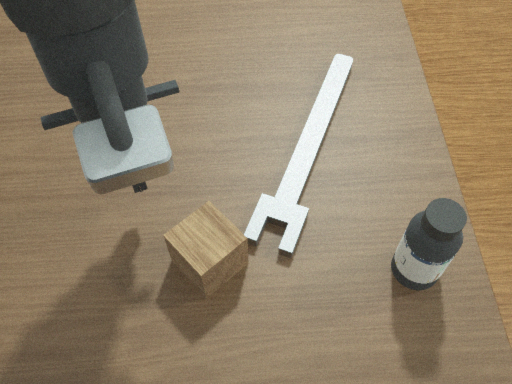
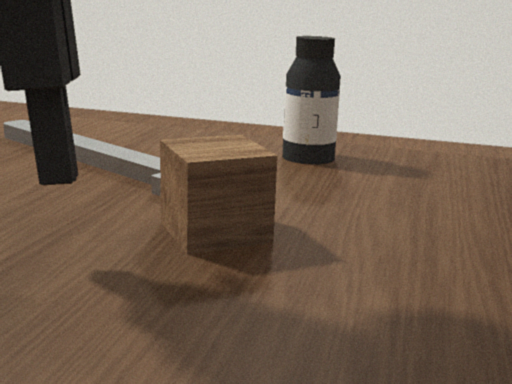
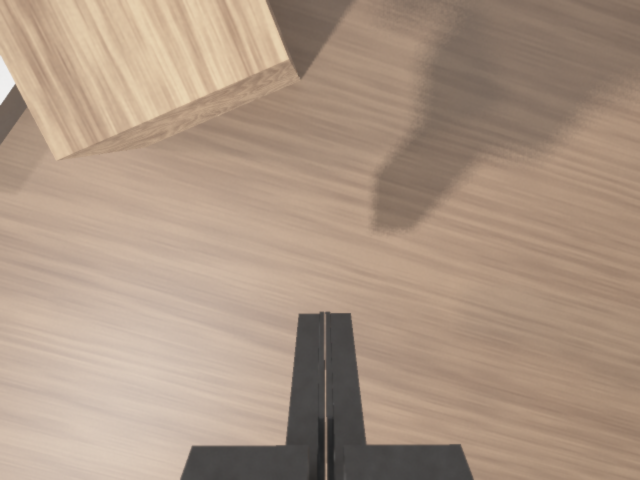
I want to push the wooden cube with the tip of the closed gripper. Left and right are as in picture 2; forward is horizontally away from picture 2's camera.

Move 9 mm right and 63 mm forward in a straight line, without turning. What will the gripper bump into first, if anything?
Nothing
